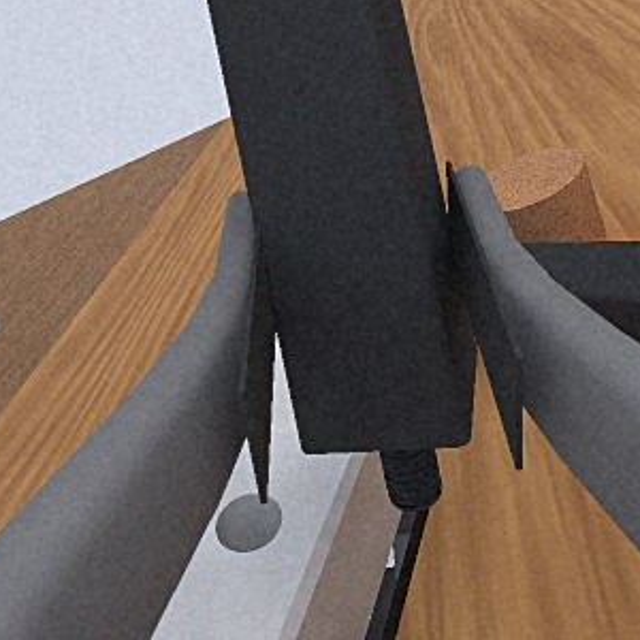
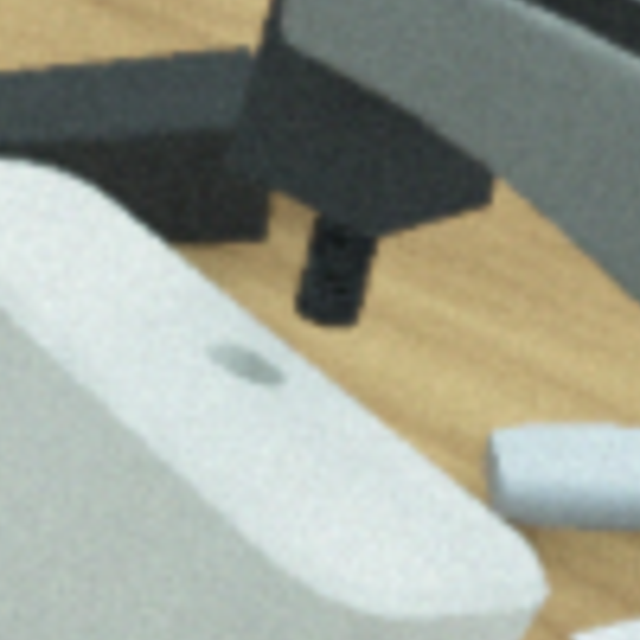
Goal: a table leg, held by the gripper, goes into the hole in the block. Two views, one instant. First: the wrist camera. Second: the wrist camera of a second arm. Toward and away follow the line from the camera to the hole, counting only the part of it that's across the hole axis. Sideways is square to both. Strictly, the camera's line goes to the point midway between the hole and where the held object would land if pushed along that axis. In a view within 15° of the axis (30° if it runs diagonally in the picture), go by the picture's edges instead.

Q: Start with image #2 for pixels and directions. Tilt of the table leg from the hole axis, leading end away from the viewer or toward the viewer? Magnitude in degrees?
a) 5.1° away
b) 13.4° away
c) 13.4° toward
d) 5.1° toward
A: a
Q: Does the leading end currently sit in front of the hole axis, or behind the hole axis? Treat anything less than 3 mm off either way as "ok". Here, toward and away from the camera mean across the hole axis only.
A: Behind
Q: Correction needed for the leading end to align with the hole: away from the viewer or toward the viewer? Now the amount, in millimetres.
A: Toward, 23.1 mm
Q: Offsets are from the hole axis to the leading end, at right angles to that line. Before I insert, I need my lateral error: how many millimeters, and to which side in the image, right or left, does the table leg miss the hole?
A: 5.4 mm, right
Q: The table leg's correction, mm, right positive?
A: -5.4 mm
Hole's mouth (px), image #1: [249, 521]
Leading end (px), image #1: [416, 492]
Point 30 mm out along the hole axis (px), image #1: [222, 352]
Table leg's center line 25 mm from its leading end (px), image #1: [383, 339]
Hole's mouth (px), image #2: [246, 364]
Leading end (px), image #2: [325, 315]
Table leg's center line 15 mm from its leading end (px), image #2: [355, 195]
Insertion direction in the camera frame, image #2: [-0.32, 0.84, 0.44]
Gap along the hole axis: 0.9 mm
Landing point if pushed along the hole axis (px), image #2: [322, 321]
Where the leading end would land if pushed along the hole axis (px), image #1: [416, 497]
